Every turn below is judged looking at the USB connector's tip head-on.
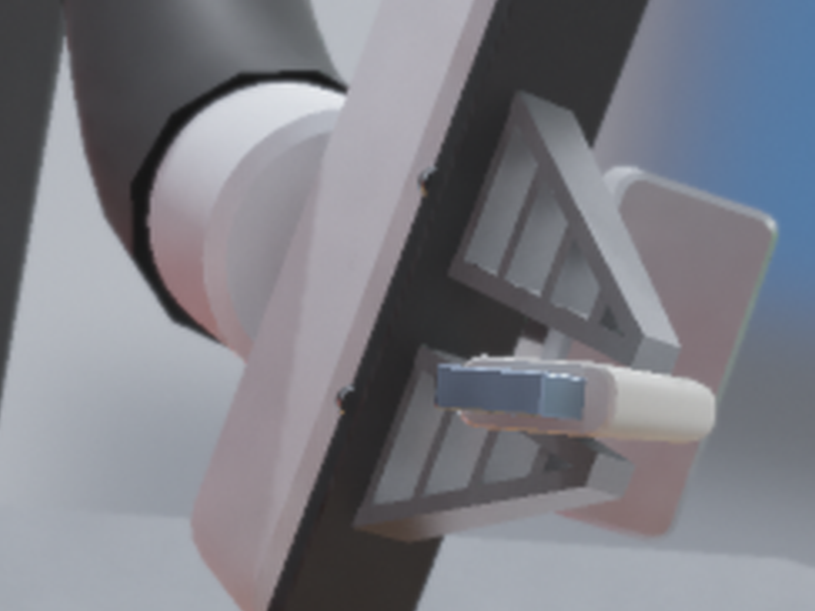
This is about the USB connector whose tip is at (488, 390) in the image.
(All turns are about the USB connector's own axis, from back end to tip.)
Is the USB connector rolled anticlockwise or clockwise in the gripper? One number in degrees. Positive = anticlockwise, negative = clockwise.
18
